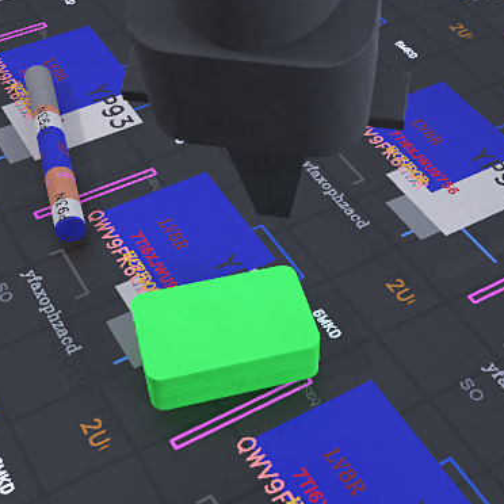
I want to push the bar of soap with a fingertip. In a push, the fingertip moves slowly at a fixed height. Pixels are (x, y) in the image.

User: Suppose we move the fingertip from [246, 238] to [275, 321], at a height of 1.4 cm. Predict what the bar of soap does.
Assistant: It slides, and turns clockwise by about 35° (seen from above).
